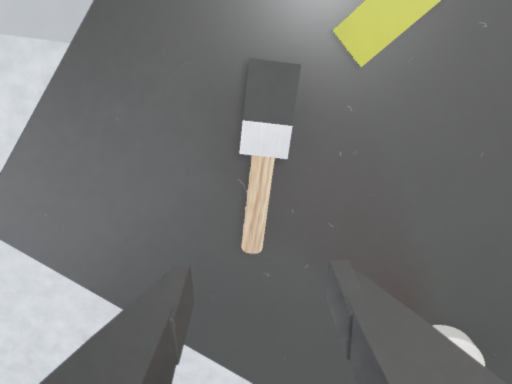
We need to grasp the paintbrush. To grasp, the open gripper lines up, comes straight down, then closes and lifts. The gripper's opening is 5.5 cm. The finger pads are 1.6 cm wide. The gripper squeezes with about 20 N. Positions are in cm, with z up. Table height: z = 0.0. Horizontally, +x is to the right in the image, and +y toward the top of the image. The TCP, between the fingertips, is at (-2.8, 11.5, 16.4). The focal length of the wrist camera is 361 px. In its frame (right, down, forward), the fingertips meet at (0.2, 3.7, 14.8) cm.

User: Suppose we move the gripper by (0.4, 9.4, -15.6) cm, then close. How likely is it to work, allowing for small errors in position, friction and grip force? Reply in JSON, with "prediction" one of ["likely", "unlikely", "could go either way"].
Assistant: {"prediction": "unlikely"}
